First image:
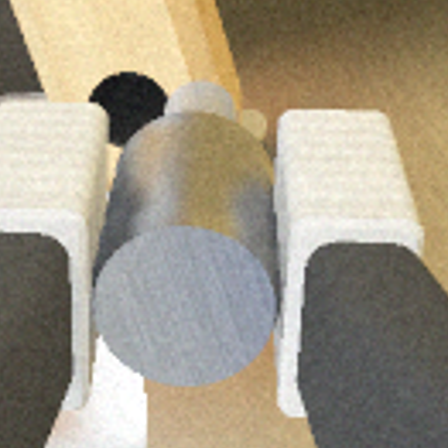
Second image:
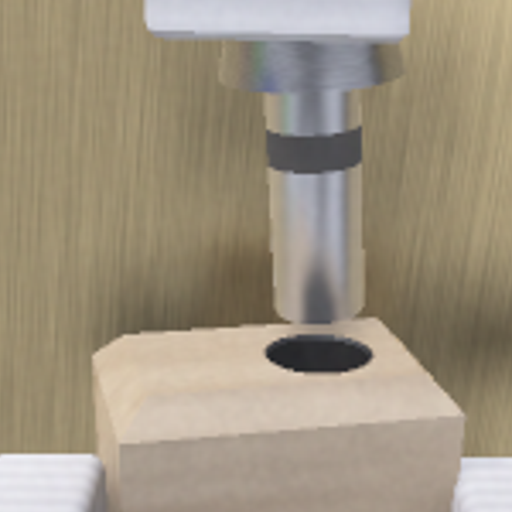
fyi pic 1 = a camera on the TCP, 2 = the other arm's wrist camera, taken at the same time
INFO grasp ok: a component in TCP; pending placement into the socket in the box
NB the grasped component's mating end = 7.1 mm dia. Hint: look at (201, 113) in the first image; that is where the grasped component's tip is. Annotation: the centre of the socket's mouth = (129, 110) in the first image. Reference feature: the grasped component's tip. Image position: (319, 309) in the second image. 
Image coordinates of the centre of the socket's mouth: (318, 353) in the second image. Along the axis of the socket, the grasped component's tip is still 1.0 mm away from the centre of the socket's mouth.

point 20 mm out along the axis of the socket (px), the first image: (114, 206)
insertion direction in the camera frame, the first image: [0.01, -0.46, 0.89]
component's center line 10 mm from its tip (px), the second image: (315, 183)
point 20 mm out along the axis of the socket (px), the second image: (328, 74)
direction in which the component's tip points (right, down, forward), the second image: [0.05, 0.86, 0.51]
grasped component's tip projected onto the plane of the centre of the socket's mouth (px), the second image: (318, 321)
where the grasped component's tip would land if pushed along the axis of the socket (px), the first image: (201, 109)
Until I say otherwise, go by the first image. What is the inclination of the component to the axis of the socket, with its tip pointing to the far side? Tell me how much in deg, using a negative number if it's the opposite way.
3
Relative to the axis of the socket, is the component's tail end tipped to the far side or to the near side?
near side
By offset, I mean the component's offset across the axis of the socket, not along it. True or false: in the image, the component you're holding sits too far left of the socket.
False
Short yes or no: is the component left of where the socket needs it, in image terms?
No
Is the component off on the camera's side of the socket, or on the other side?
the camera's side
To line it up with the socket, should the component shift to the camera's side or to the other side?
the other side
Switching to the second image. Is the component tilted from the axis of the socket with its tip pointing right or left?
right
